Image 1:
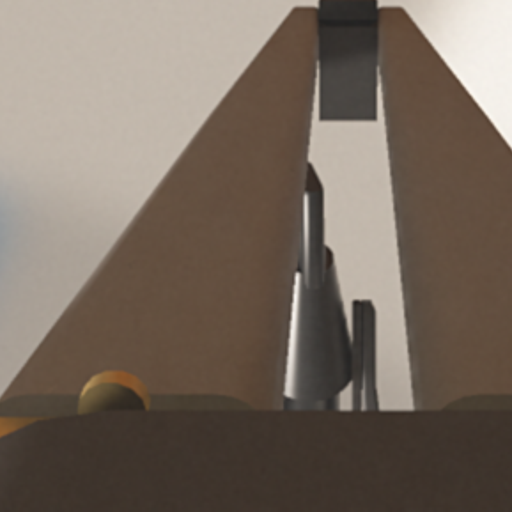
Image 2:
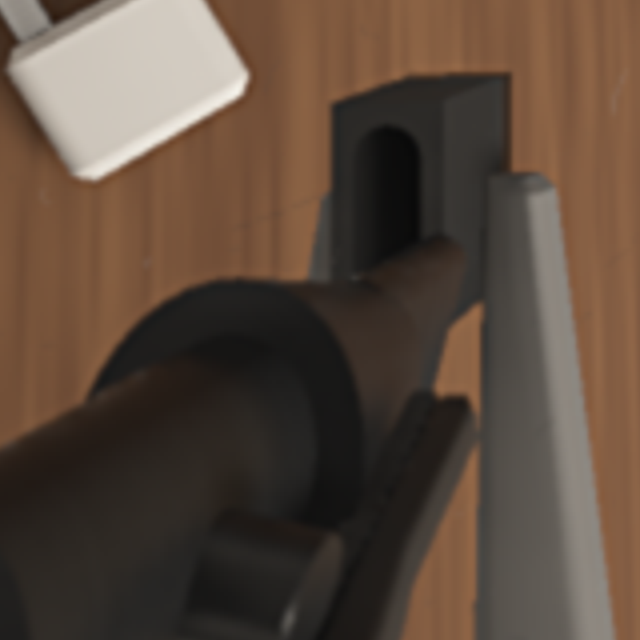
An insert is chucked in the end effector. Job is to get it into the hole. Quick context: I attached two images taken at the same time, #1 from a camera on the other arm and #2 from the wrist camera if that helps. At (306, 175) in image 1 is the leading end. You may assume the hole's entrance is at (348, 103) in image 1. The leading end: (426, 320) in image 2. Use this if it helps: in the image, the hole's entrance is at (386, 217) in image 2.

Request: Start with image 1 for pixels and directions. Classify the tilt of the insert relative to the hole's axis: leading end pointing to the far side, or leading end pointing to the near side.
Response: Near side

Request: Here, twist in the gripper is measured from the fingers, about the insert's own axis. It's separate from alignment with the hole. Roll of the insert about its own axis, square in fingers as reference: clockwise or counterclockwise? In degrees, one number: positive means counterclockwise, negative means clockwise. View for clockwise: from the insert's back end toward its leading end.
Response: -14.3

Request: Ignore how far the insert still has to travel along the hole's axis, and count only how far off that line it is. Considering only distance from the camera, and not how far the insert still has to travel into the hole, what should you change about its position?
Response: Move it farther from the camera

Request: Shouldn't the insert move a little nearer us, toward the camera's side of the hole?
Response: No

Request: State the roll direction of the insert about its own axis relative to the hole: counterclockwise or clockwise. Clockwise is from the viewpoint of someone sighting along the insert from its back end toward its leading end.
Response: Clockwise
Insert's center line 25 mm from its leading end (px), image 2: (330, 389)
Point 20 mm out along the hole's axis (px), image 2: (314, 259)
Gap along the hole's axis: 15 mm
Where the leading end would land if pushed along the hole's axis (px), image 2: (471, 284)
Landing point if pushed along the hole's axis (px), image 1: (306, 113)
